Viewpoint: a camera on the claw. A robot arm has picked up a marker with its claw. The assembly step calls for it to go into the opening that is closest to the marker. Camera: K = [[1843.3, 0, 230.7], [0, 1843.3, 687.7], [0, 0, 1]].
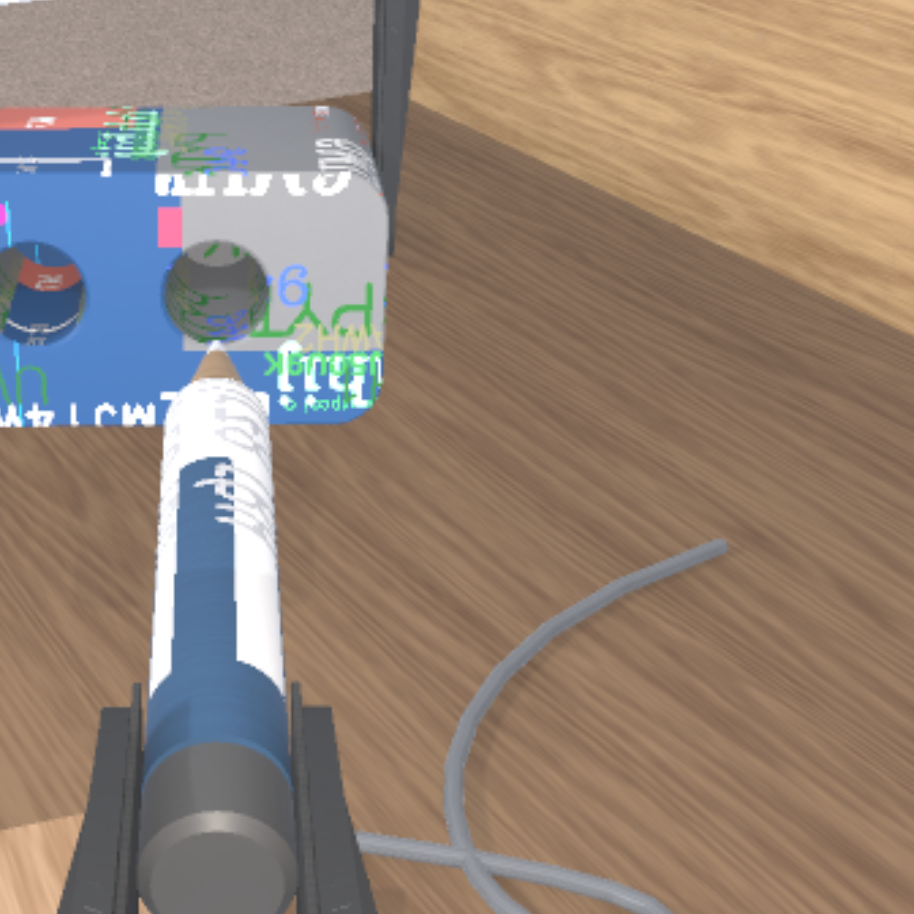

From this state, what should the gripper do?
It's lined up and straight, so slide it straight in.
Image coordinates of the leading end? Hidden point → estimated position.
[216, 344]
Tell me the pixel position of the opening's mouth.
[216, 295]
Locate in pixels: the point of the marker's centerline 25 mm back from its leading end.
[216, 422]
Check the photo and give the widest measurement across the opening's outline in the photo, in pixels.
105 px
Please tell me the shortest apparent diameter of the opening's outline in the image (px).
101 px
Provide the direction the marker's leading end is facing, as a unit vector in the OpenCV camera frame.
[-0.01, -0.51, 0.86]
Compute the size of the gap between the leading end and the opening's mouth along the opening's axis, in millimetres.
18.4 mm
